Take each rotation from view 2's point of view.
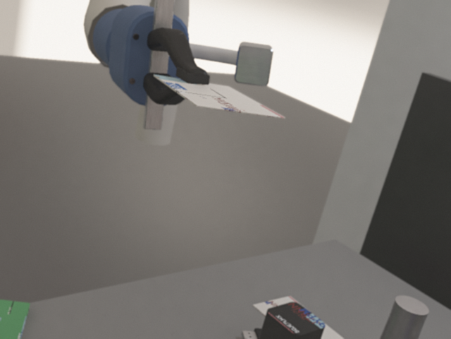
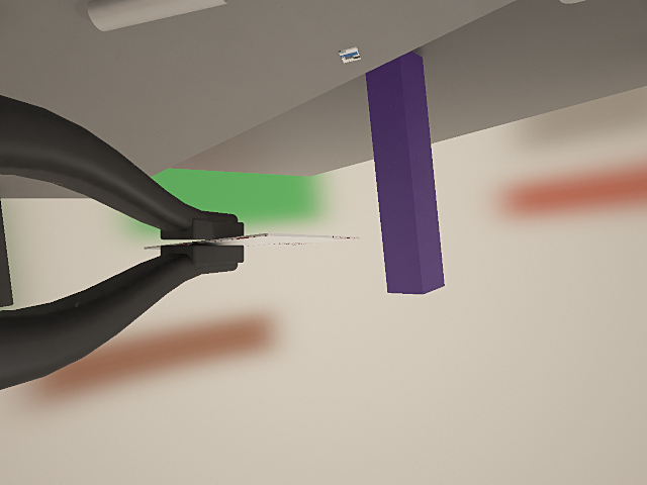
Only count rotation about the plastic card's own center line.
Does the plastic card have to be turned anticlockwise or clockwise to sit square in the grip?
Clockwise

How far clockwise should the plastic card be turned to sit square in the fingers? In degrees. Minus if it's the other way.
5

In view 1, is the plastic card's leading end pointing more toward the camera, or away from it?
Toward
